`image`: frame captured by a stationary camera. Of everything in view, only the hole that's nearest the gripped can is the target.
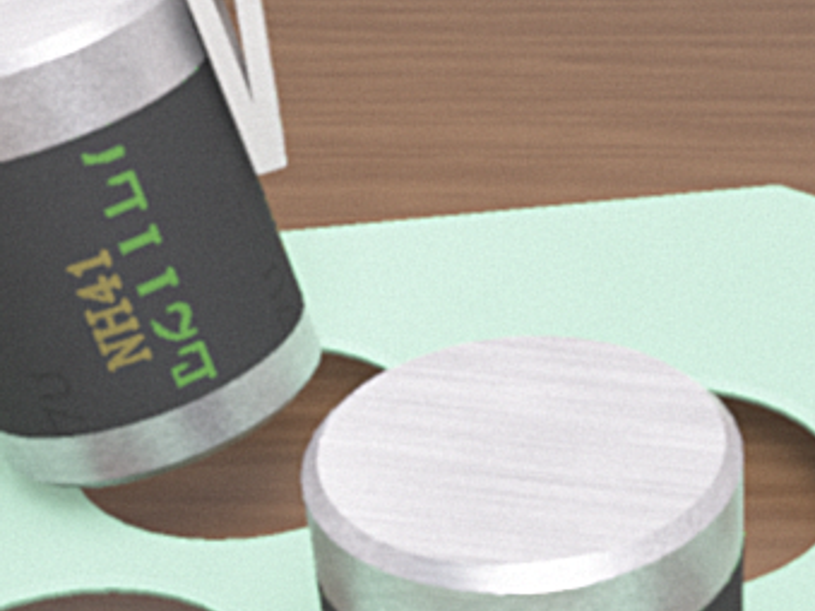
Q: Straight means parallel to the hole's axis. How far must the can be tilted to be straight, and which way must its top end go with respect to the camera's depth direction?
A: 9 degrees, top end toward the camera
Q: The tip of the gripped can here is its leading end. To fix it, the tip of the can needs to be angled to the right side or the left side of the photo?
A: It needs to be angled to the left side.
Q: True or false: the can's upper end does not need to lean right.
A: false
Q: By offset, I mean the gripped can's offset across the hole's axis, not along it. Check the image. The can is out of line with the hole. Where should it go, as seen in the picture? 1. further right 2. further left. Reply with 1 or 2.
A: 1
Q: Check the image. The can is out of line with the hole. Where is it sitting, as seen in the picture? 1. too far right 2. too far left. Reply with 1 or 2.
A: 2
